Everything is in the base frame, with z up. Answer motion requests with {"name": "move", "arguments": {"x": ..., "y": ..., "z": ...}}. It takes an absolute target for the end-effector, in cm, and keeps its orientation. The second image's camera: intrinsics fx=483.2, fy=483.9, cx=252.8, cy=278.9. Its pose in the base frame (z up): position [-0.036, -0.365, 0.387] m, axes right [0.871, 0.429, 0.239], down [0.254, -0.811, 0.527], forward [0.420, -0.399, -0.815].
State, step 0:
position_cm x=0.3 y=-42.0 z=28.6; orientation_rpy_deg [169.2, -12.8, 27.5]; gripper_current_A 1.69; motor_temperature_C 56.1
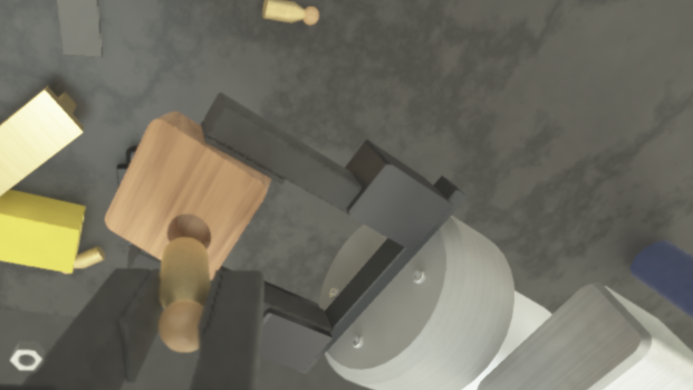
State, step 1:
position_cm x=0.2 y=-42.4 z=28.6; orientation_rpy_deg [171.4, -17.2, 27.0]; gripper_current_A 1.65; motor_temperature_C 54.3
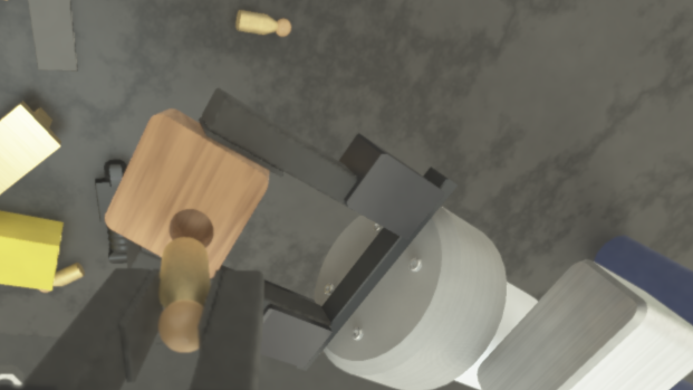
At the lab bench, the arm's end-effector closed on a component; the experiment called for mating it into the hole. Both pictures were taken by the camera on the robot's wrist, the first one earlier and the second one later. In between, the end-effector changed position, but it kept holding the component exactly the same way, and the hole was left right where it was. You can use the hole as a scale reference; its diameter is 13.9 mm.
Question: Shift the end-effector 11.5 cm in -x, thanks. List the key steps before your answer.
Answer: Now at x=0.2 y=-42.4 z=28.6
Move by x=-11.5 y=0.0 z=0.0
x: 0.2 - 11.5 = -11.3
y: -42.4 + 0.0 = -42.4
z: 28.6 + 0.0 = 28.6
Final answer: {"name": "move", "arguments": {"x": -11.3, "y": -42.4, "z": 28.6}}

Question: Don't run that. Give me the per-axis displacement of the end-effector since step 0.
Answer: x=-0.1 y=-0.4 z=0.0

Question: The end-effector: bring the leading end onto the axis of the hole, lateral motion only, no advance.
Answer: {"name": "move", "arguments": {"x": 0.0, "y": -42.1, "z": 28.5}}

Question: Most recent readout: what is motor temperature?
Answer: 54.3 C
